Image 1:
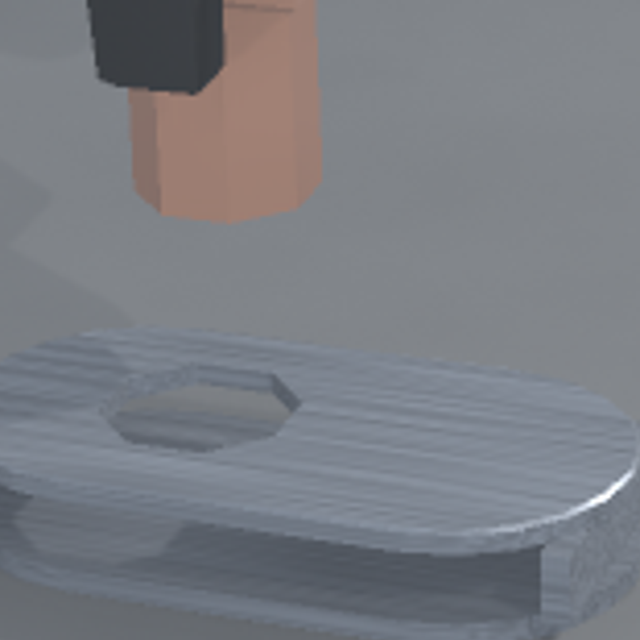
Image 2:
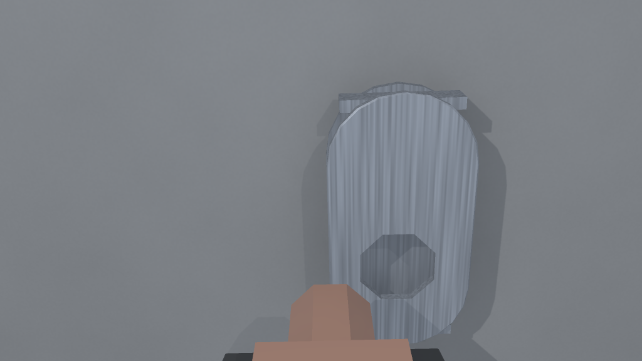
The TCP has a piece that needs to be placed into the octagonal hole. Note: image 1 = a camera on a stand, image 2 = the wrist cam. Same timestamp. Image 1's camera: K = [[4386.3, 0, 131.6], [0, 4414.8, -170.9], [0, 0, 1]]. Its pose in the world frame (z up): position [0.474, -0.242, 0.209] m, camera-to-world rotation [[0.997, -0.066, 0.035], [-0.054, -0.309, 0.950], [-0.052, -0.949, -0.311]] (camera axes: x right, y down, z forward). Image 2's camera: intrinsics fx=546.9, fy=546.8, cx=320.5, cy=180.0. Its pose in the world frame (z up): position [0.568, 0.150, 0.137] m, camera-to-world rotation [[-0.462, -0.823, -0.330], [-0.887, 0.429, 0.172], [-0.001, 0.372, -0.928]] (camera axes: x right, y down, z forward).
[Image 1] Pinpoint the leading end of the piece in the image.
[228, 185]
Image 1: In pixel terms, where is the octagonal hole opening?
[199, 406]
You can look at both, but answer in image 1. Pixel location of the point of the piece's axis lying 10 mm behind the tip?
[223, 96]
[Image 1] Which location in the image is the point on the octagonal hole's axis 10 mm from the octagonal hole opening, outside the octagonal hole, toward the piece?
[195, 317]
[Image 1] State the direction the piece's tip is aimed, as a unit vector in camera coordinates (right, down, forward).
[0.05, 0.95, 0.31]
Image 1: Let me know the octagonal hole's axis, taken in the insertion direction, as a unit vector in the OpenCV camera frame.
[0.05, 0.95, 0.31]
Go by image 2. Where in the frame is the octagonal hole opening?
[397, 267]
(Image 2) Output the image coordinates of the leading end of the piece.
[330, 317]
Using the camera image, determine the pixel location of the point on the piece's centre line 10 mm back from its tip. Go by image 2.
[331, 345]
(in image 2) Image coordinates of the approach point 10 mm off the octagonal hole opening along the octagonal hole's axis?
[402, 288]
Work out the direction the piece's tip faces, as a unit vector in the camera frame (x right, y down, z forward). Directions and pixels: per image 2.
[0.00, -0.37, 0.93]
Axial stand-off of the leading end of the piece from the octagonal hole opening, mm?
16.8 mm
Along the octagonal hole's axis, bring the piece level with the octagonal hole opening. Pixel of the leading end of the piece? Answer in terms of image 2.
[329, 279]
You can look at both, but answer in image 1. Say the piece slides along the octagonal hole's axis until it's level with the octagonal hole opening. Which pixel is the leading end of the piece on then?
[235, 332]
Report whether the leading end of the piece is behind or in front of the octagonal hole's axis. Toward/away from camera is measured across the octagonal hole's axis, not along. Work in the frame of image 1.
behind
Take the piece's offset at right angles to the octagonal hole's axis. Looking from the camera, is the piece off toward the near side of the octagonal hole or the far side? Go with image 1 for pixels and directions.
Far side
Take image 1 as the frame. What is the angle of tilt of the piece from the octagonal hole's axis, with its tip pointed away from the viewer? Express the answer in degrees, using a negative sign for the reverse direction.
0
